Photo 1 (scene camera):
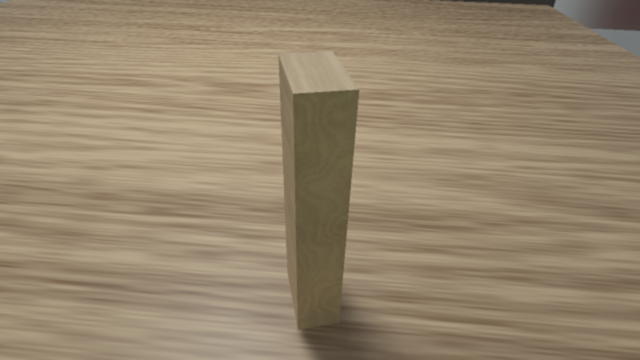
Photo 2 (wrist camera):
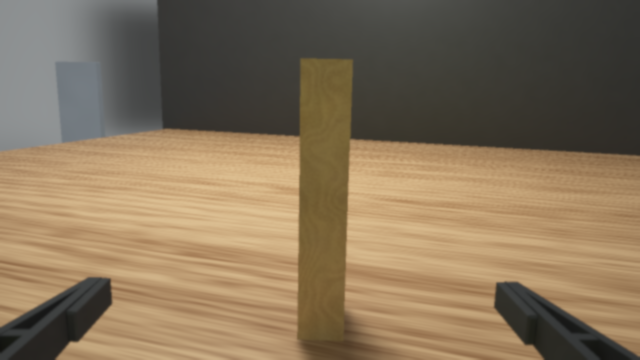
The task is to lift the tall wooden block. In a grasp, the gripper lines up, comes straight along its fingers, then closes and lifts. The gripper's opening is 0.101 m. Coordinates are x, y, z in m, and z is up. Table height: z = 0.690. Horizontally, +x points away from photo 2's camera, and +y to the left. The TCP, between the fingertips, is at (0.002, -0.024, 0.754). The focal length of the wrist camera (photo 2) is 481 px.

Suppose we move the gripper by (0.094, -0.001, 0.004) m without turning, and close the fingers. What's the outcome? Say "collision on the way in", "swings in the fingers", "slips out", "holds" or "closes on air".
holds

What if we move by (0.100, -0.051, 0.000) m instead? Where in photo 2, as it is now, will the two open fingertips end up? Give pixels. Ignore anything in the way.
(312, 202) and (526, 205)

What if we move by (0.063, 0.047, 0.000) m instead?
(60, 219) and (319, 223)

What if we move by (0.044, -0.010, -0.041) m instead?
(198, 344) and (469, 346)

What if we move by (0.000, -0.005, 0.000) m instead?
(132, 290) and (513, 294)

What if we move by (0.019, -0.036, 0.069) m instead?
(258, 27) and (623, 36)

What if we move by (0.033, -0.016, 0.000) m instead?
(202, 248) and (506, 252)

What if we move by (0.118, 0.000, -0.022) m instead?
(212, 233) and (409, 236)
